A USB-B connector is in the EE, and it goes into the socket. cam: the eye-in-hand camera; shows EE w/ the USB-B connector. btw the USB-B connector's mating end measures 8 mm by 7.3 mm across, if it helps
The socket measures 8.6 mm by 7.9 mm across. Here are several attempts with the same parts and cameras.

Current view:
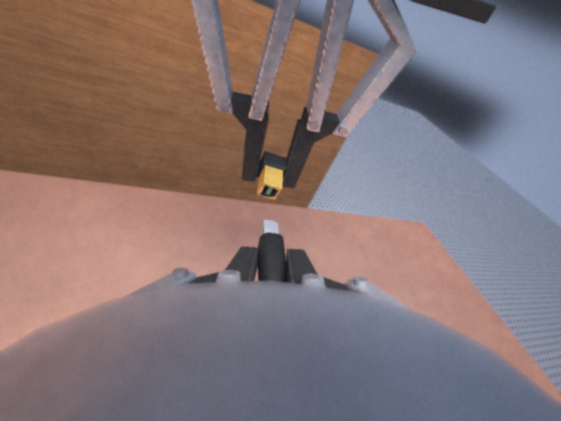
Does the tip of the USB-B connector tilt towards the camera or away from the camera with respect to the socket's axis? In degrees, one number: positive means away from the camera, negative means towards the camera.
17
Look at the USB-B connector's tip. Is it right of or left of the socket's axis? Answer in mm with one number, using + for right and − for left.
1.4
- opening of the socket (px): (269, 191)
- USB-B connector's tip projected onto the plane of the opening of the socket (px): (271, 195)

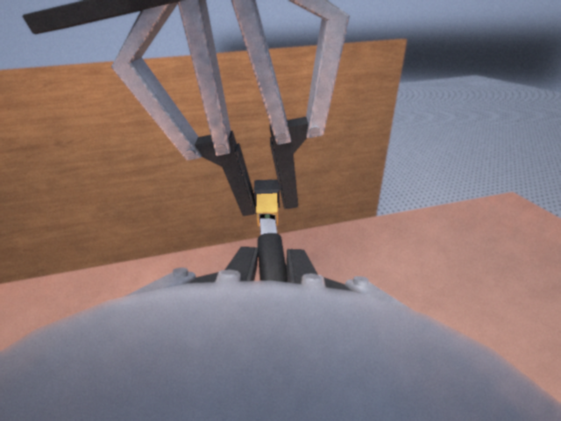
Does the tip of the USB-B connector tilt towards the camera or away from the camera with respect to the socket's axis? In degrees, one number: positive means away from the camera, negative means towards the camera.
5
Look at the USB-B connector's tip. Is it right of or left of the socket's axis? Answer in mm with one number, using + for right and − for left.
-0.1
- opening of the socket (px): (267, 219)
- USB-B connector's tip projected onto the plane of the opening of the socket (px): (267, 219)

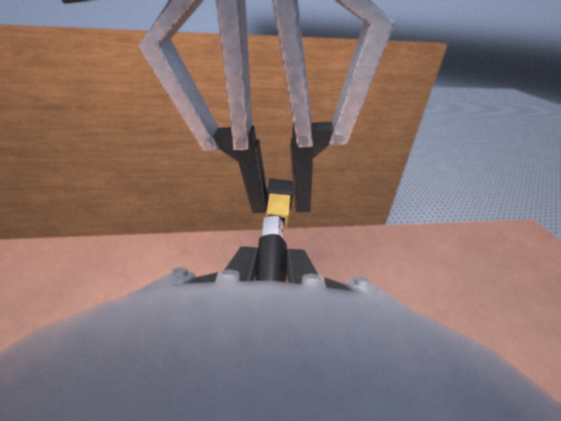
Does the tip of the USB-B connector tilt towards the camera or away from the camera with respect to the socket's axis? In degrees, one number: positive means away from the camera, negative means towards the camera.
-2
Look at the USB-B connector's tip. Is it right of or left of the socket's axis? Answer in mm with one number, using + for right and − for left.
-1.5
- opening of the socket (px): (277, 221)
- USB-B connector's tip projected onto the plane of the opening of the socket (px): (274, 219)

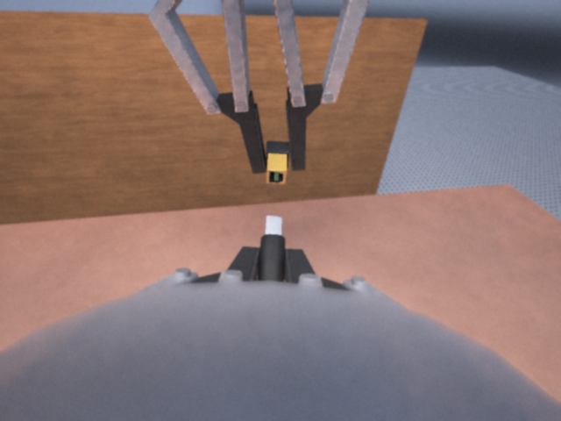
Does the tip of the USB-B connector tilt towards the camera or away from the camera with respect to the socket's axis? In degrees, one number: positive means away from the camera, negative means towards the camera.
0
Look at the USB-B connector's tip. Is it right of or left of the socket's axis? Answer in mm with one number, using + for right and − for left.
0.0
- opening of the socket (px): (276, 177)
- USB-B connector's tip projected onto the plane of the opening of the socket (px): (276, 177)

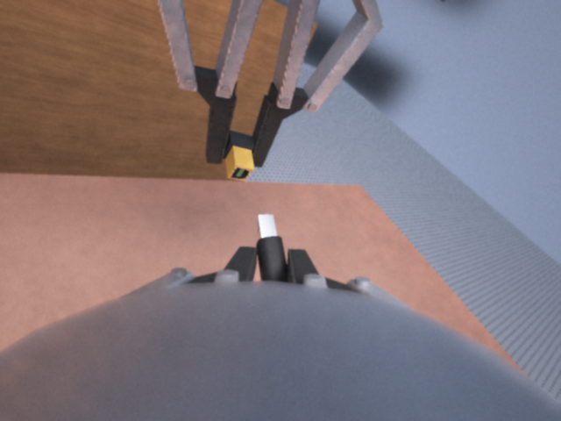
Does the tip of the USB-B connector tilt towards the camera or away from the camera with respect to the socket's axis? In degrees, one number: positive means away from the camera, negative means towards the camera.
-5
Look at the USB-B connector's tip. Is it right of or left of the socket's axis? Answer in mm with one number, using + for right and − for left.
8.5
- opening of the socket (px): (240, 173)
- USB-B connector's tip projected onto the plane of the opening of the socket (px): (257, 173)

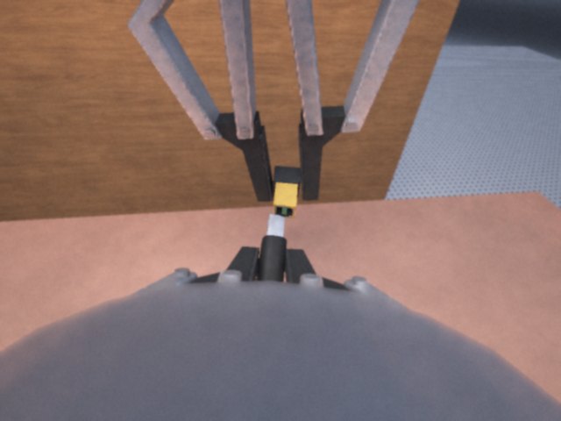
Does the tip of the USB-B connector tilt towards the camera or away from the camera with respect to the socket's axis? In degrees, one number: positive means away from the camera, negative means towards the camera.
-3
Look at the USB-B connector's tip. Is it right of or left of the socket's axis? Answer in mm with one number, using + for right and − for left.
-3.5
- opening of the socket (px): (284, 211)
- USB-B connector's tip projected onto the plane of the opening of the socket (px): (276, 215)

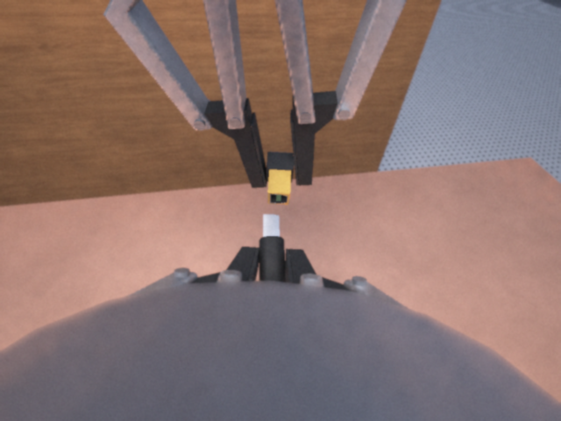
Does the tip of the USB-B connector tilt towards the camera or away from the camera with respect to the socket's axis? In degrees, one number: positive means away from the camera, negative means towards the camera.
0
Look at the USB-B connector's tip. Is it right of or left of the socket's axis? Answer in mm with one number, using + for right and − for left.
-3.1
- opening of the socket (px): (278, 199)
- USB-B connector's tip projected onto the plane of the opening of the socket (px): (271, 203)

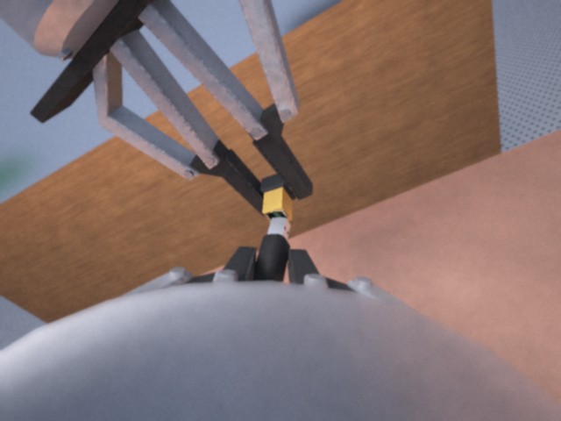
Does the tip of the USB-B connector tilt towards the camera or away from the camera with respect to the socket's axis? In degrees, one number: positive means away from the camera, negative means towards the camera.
2
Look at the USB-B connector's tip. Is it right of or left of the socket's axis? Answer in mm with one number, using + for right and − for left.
2.3
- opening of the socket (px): (277, 216)
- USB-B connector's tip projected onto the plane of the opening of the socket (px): (281, 220)
